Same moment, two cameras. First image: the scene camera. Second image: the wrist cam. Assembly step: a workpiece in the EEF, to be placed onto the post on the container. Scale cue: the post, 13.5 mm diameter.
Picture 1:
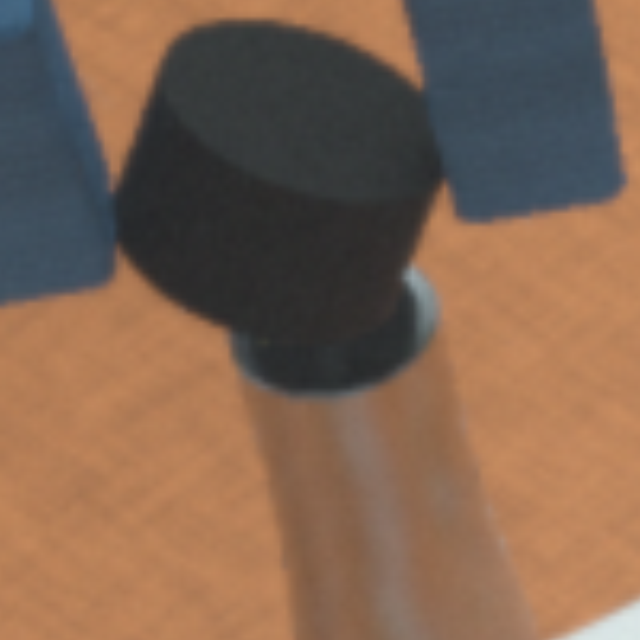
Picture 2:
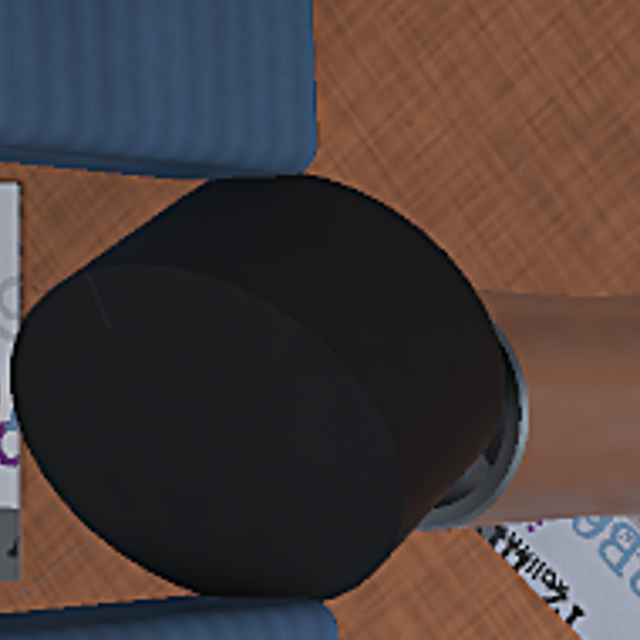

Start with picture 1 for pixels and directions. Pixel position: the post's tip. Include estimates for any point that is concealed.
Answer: [333, 321]
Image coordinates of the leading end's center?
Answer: [253, 253]
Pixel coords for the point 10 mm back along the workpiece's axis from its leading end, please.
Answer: [301, 125]
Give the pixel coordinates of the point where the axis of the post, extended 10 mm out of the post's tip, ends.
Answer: [303, 206]
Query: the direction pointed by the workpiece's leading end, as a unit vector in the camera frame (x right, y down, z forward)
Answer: [-0.36, 0.77, 0.52]
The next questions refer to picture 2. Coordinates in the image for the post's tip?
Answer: [418, 409]
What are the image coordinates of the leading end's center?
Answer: [329, 336]
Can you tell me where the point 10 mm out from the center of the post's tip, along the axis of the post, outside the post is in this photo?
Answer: [283, 410]
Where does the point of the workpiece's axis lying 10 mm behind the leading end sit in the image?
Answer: [223, 431]
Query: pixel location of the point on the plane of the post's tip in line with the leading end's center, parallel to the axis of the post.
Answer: [417, 339]
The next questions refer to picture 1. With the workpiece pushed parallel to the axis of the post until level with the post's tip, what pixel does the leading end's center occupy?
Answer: [273, 330]
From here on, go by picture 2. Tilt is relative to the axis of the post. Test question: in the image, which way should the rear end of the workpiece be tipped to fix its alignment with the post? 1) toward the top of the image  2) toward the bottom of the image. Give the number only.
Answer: 1
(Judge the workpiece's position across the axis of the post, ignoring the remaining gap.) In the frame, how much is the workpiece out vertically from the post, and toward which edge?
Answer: 3.8 mm, toward the top edge
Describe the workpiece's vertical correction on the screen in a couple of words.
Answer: Move it down
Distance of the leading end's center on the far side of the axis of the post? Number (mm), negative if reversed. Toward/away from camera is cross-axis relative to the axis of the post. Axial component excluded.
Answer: -0.1
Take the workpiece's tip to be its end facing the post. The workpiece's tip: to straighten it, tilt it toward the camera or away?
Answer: Toward, by 8°.
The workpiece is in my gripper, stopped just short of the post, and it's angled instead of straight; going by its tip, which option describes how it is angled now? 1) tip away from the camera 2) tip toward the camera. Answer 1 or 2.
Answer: 1
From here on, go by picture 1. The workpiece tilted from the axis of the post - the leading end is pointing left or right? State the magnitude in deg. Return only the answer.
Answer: Left, 29°
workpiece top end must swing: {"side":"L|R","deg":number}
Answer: {"side":"L","deg":29}
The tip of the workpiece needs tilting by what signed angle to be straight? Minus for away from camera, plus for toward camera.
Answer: -4°
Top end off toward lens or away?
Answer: away
